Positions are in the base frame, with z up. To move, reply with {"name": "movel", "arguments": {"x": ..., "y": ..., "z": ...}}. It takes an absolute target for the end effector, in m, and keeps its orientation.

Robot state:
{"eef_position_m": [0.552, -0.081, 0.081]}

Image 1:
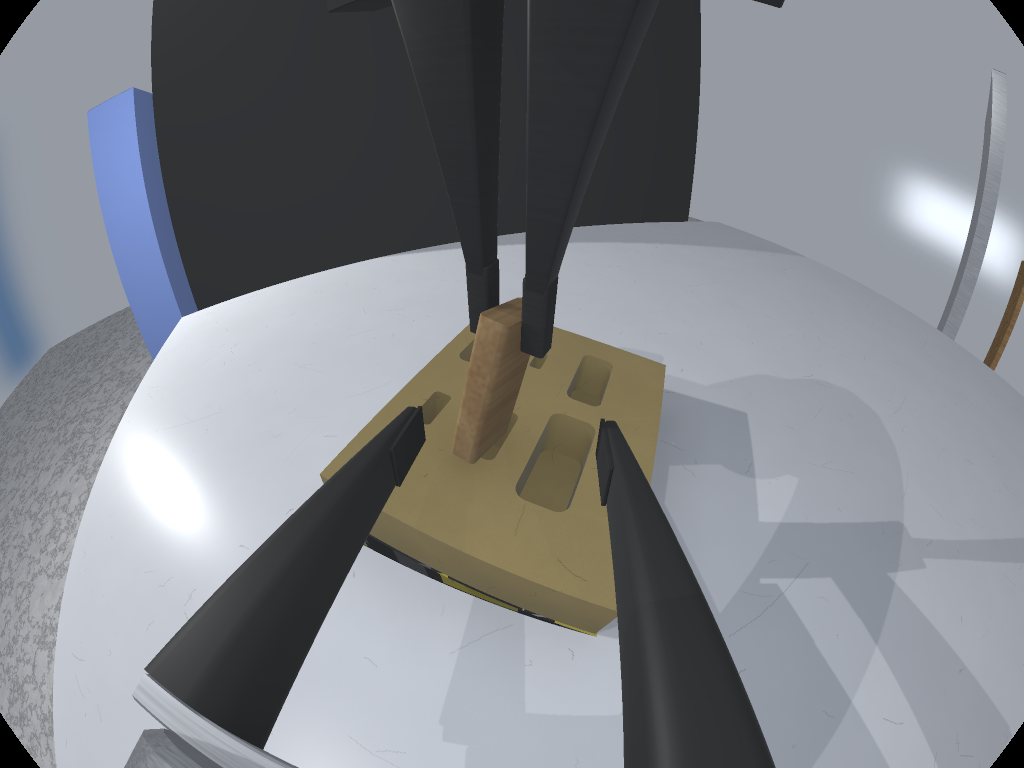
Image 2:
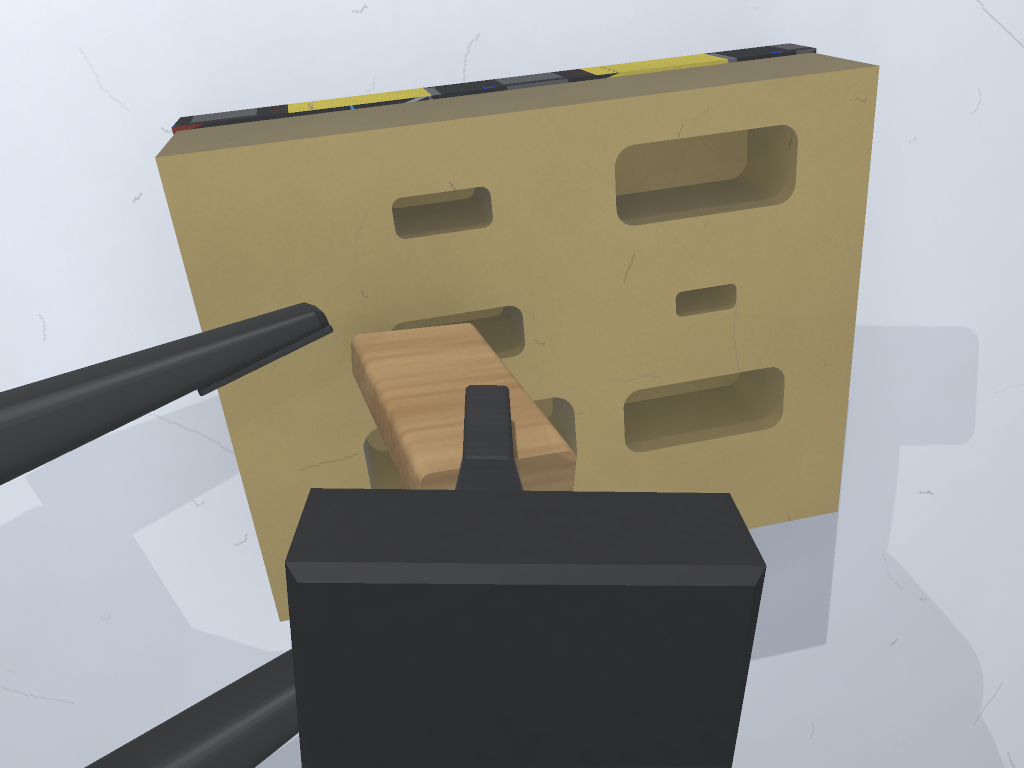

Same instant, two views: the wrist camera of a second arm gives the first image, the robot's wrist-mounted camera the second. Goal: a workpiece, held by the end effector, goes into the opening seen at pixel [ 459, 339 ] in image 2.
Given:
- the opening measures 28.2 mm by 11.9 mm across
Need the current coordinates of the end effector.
[0.552, -0.081, 0.081]
